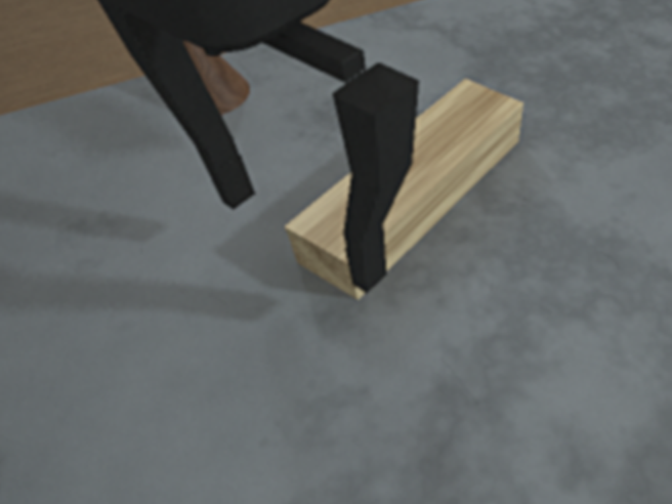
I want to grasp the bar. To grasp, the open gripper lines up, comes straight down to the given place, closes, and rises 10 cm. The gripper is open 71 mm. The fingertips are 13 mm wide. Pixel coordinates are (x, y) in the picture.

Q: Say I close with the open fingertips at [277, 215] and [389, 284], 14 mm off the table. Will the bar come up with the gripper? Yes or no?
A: Yes
